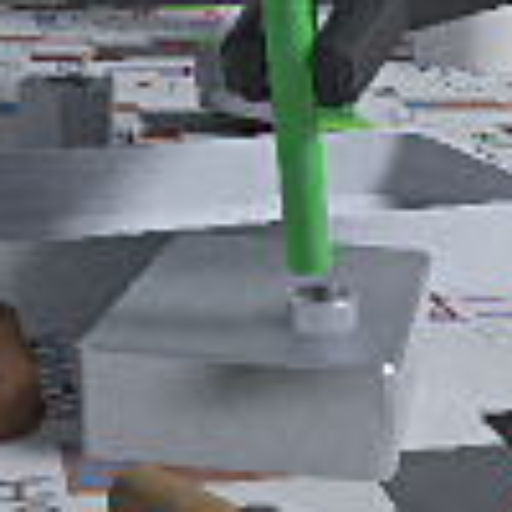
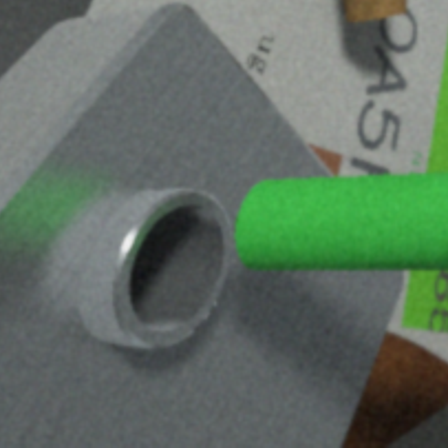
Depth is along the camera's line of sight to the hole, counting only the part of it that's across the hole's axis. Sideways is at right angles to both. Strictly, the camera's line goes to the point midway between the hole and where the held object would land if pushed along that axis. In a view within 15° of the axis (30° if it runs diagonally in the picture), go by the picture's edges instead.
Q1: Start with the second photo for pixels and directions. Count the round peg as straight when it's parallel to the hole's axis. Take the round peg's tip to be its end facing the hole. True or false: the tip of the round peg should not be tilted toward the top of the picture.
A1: False
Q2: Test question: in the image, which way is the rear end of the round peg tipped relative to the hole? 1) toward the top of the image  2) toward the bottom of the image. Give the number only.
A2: 1
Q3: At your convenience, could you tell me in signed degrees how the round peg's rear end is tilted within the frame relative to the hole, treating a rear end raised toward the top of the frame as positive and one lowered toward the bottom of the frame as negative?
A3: +2°
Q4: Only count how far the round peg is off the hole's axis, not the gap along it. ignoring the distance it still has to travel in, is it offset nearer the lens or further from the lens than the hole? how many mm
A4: further from the lens, 3.7 mm
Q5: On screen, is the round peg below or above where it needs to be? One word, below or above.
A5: above
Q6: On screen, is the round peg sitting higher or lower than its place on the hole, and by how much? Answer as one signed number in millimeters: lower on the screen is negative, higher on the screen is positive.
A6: +4.0 mm
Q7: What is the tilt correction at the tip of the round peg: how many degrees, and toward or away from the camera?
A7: 8° away from the camera
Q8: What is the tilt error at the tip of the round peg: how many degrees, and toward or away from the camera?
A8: 8° toward the camera
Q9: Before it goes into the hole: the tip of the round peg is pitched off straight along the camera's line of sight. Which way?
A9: Toward the lens
